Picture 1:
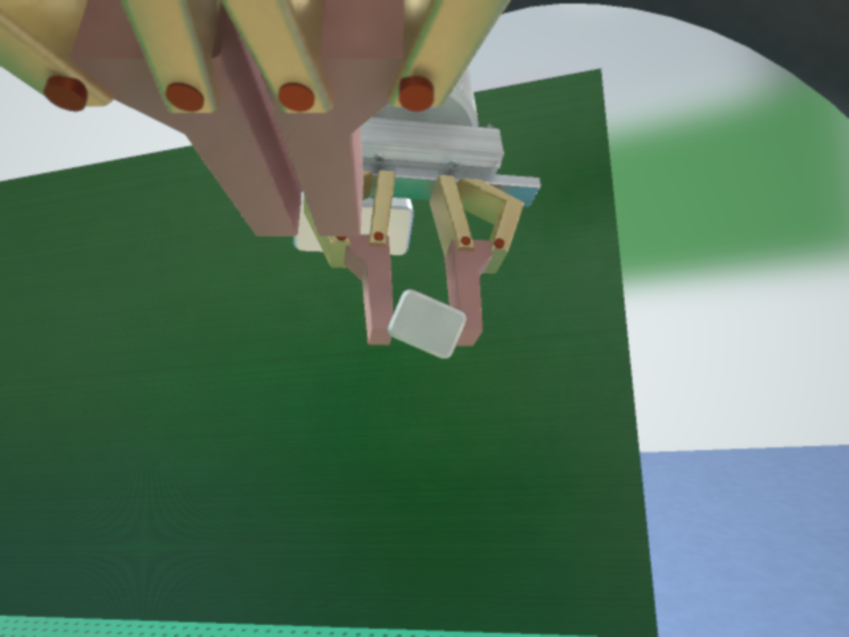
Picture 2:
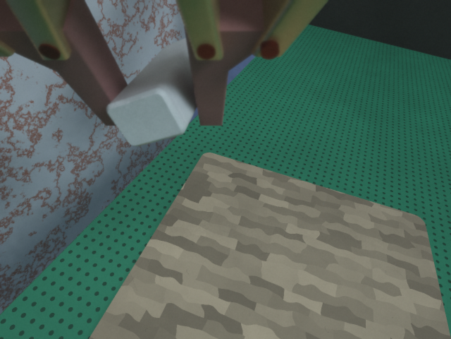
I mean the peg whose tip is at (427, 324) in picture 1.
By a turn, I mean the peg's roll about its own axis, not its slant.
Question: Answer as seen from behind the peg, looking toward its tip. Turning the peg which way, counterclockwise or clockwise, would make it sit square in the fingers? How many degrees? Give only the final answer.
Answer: 22° clockwise

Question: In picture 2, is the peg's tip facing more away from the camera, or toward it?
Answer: Away
